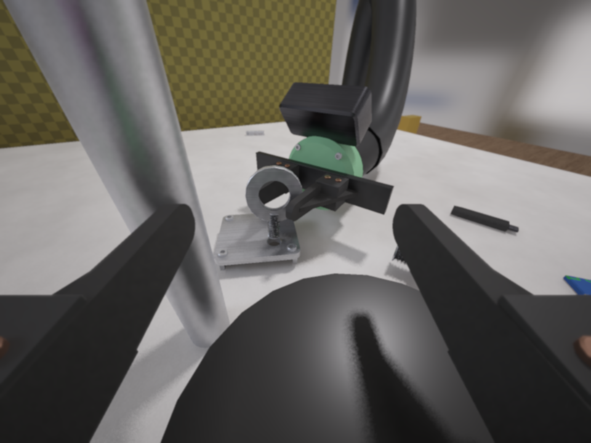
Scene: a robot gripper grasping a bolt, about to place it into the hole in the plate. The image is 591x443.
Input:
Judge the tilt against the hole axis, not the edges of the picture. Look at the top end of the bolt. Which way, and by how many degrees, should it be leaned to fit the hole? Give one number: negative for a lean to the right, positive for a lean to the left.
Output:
+3°
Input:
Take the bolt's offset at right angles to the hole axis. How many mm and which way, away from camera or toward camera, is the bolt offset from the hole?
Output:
2.0 mm away from the camera.
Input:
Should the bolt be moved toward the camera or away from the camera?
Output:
toward the camera
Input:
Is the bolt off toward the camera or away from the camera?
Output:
away from the camera
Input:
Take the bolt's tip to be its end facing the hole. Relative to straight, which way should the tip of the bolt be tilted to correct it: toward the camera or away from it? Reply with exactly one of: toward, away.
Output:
away
